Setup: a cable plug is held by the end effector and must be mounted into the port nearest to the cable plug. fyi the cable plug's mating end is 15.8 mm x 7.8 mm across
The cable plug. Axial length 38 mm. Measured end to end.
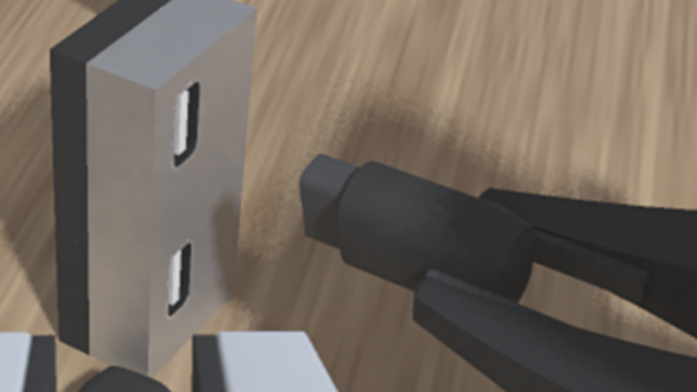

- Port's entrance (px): (186, 124)
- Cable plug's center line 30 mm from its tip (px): (470, 255)
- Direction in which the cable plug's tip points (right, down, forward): [-0.77, -0.37, 0.52]
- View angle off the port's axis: 65°
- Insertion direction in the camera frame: [-0.82, -0.39, 0.43]
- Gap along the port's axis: 29 mm
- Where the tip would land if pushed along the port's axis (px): (173, 140)
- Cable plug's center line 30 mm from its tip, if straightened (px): (475, 259)
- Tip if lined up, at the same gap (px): (325, 178)
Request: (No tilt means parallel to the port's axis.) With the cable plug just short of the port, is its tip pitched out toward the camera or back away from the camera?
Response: Back away from the camera
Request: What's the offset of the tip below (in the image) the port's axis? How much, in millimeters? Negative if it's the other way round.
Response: 3
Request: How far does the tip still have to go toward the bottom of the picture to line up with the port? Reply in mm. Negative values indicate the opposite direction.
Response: -3
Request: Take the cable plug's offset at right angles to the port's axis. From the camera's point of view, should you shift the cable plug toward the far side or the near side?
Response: The far side
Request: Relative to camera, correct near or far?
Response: Far
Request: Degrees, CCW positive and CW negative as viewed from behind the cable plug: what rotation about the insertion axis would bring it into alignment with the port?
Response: -12°
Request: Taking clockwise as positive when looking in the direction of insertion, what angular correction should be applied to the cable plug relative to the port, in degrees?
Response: 12°
